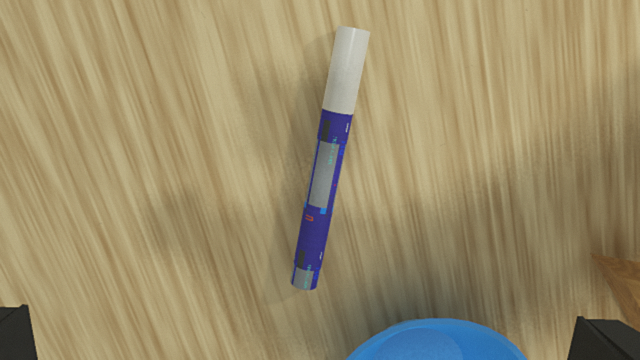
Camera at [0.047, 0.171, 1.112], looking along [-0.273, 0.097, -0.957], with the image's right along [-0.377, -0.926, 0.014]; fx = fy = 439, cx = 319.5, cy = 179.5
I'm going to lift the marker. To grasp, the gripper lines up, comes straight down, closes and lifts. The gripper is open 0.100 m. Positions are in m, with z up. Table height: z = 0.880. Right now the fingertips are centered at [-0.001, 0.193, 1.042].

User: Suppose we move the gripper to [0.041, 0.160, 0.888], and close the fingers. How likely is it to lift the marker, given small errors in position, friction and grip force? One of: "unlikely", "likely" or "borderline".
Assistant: likely

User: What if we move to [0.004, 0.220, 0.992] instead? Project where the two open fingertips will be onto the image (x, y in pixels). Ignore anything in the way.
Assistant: [50, 244] and [385, 252]
